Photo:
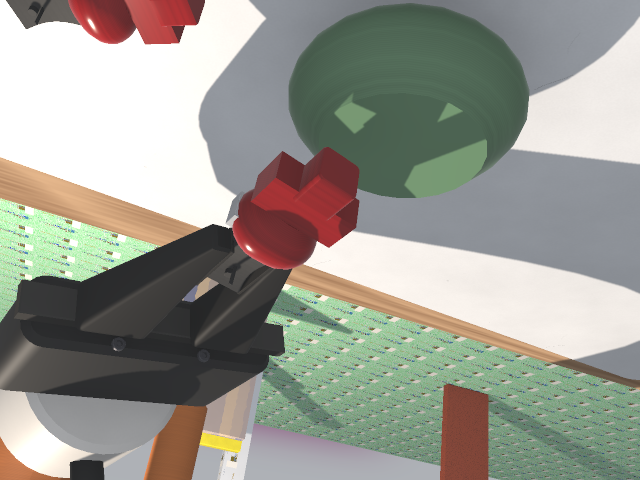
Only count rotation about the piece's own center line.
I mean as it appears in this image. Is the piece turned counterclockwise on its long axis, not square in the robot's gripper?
No

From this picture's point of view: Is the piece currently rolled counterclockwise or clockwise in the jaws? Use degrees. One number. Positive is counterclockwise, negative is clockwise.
-17

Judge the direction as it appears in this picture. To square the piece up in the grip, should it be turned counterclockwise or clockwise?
Counterclockwise
